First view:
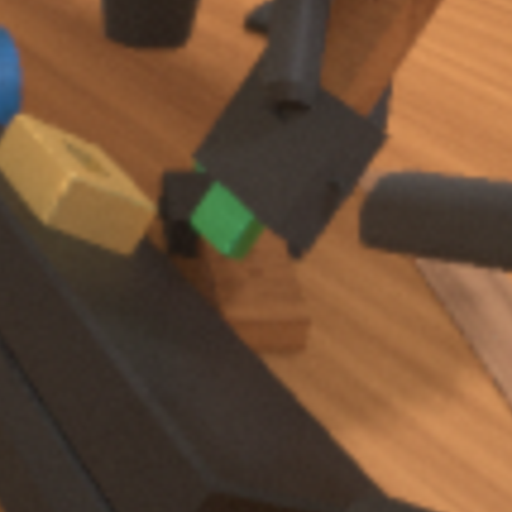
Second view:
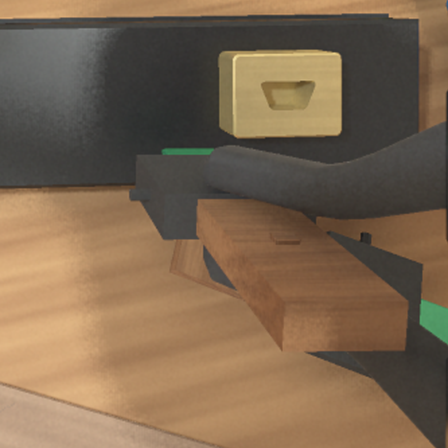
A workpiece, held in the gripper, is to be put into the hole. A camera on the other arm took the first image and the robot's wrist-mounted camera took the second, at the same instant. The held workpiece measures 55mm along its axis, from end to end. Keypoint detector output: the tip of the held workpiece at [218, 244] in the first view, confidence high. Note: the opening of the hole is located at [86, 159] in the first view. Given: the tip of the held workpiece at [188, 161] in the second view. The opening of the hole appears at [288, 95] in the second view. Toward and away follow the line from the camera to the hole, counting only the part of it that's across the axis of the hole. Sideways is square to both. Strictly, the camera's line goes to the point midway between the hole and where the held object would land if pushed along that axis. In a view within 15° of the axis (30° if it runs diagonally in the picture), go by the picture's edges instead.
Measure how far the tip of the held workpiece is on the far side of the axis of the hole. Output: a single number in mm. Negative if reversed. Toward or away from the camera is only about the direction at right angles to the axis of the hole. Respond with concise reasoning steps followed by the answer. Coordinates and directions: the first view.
The first view: tip at [218, 244], hole at [86, 159]
The second view: tip at [188, 161], hole at [288, 95]
Let g be the gap along the axis, d the offset away from the first view's camera, and s the offset to the right in the first view
s ≈ 22.5 mm
In the first view it looks -0.7 mm out along the axis: 0.98 g + 0.2 d - 0.01 s = -0.7
In the second view it looks -13.4 mm out along the axis: 0.45 g + 0.84 d - 0.3 s = -13.4
Solving: g = 1.3 mm, d = -8.6 mm
Final answer: -8.6

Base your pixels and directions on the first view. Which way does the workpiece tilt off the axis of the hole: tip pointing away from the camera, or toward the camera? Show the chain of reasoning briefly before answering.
If it were straight, the workpiece would be seen about 78° from end-on
It's seen about 81° from end-on
Its rear end leans 81 - 78 = 3° away from the camera, so its tip points toward the camera
Final answer: Toward

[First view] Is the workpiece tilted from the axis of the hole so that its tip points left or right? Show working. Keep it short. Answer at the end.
Tip at [218, 244]
30 mm back along its center line: [341, 65]
If it were straight, that would be at [331, 59]
The difference has a component of 12.4 px right
At about 7.23 px/mm, that's 12.4 / 7.23 = 1.7 mm
Its rear end leans asin(1.7 / 30) = 3° that way, so its tip points left
Final answer: Left

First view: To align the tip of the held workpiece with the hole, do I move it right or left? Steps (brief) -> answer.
Tip at [218, 244], hole at [86, 159]
Gap along the axis ≈ 1.3 mm
Pushed straight in, it lands at [213, 251]
Its miss has a component of 156.6 px right
Scale that way ≈ 6.96 px/mm
Offset = 156.6 / 6.96 = 22.5 mm
Final answer: Left
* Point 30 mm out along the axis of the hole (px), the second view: [382, 125]
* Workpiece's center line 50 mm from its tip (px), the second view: [320, 300]
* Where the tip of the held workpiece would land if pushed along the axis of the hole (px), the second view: [186, 160]

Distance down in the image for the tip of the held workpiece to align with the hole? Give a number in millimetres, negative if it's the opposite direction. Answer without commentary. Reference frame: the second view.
-20.6

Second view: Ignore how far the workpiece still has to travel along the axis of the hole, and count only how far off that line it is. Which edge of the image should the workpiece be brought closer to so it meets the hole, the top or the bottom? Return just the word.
top

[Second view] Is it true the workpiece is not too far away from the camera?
Yes

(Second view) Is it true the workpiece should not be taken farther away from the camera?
No
